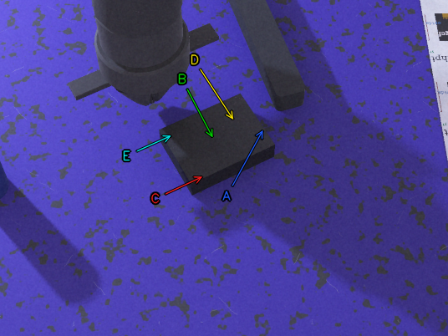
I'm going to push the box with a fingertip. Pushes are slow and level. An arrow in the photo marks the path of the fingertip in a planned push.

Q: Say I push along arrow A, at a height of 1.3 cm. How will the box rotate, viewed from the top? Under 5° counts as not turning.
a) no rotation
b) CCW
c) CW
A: b
